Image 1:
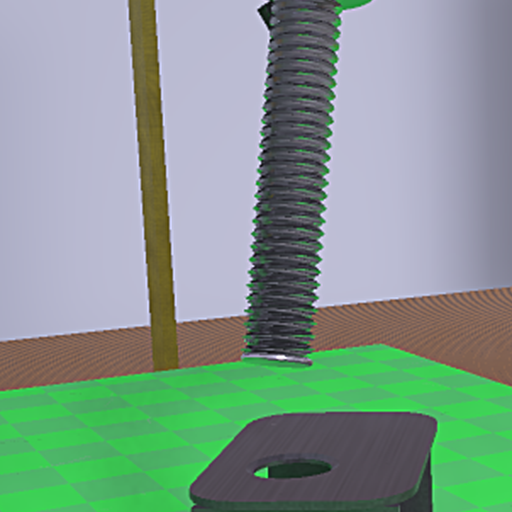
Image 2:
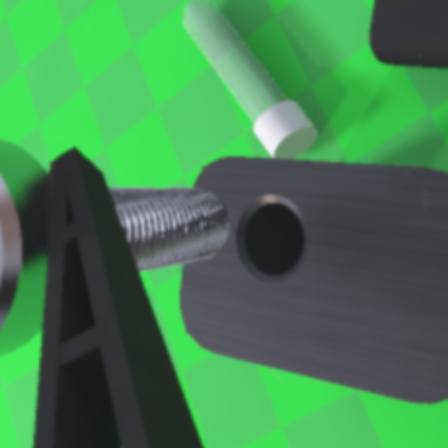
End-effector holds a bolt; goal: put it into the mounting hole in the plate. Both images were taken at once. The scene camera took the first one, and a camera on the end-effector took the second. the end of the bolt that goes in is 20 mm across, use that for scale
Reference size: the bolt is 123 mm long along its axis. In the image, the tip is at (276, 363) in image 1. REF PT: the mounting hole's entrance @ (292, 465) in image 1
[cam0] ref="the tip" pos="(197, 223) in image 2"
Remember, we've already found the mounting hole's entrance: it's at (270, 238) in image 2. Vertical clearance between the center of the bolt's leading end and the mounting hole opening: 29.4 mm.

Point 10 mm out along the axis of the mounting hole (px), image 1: (291, 429)
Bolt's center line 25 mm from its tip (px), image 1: (284, 271)
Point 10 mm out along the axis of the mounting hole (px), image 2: (251, 236)
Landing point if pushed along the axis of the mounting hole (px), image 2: (259, 230)
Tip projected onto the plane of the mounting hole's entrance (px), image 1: (282, 469)
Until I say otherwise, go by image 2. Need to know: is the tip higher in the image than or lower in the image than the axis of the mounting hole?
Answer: Higher
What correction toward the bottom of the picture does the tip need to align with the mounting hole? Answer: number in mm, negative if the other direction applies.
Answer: 2.1
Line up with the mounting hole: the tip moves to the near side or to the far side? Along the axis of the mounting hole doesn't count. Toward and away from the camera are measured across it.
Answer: Near side
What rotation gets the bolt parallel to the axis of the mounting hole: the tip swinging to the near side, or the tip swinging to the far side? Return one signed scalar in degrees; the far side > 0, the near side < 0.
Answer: -18
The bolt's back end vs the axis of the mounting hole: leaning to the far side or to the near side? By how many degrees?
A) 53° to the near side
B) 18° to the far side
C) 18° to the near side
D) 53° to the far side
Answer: C
